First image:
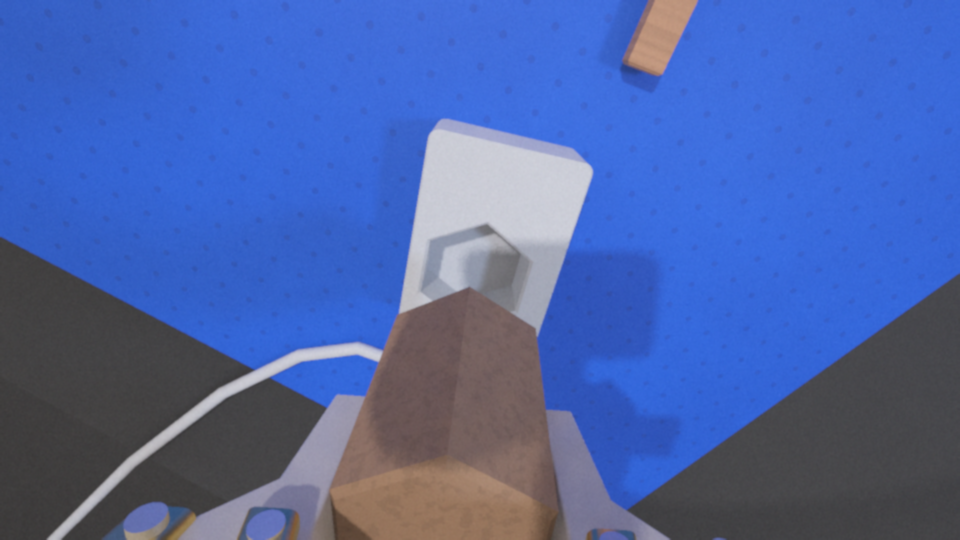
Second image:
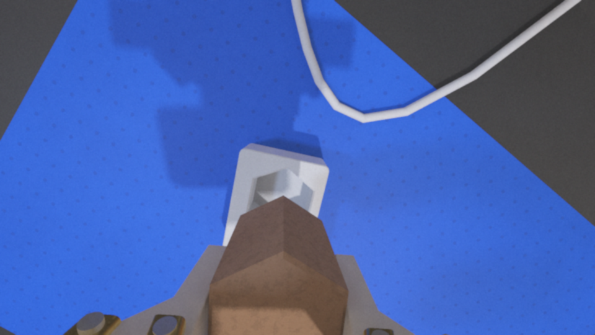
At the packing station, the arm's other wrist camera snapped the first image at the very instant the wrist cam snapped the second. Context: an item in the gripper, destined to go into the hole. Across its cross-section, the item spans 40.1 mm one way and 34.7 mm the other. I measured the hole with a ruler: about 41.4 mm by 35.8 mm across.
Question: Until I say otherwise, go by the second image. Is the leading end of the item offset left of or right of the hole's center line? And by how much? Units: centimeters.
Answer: 0.20 cm right

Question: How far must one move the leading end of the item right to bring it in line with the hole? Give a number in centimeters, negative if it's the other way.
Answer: -0.20

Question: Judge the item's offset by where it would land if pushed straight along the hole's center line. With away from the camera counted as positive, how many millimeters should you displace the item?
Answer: -1.4 mm

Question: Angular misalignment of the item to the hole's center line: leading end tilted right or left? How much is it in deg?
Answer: 1.9° left

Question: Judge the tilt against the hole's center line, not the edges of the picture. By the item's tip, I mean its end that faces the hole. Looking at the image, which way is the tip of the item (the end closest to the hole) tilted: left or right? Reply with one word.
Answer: left

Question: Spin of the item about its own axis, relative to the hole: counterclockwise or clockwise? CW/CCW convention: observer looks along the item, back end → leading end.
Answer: counterclockwise

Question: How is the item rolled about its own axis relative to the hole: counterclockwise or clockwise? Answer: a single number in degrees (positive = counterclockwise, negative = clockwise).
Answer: 7.6

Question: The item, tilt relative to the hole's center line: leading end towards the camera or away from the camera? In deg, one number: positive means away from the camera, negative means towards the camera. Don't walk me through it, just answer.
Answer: 1.4

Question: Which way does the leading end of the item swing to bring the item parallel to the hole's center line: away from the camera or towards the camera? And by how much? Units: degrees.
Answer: 1.4° towards
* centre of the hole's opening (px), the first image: (474, 278)
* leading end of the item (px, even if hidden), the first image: (463, 350)
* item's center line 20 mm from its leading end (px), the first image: (457, 406)
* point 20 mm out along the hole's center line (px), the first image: (473, 307)
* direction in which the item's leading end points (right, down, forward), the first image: [0.04, -0.46, 0.89]
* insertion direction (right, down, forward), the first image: [0.01, -0.44, 0.90]
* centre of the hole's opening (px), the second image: (280, 201)
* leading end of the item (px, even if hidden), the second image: (279, 238)
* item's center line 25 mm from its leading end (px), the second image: (278, 270)
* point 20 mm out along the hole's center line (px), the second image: (278, 213)
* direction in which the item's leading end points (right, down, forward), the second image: [-0.05, -0.18, 0.98]
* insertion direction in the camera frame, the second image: [-0.02, -0.20, 0.98]
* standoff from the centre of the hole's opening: 4.50 cm
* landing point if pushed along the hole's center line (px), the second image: (283, 204)
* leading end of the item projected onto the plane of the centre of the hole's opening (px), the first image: (469, 273)

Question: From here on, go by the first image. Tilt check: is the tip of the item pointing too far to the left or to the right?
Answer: right

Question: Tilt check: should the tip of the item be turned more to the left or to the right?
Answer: left

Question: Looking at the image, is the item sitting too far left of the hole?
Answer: Yes

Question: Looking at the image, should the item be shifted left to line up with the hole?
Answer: No
